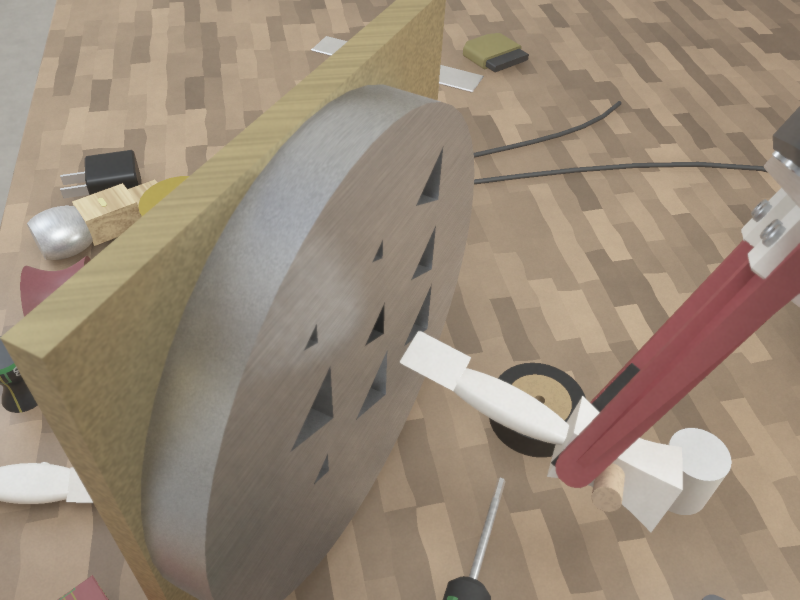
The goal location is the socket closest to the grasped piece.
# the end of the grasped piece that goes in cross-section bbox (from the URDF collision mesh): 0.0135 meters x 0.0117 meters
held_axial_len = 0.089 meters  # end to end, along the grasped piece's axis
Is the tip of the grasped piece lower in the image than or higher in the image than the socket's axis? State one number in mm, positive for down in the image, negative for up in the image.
3.7

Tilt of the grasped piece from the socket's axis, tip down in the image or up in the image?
up

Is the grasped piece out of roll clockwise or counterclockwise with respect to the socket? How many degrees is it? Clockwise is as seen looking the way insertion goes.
clockwise, 23 degrees

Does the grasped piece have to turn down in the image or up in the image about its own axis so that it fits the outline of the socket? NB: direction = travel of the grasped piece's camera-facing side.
down

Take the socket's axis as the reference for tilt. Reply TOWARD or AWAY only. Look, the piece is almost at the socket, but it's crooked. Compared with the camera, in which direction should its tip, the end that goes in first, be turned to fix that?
AWAY

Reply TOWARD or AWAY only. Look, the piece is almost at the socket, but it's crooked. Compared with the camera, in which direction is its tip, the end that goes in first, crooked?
TOWARD
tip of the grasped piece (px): (407, 352)
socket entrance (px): (377, 327)
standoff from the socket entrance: 11.6 mm
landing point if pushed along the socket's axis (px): (375, 338)
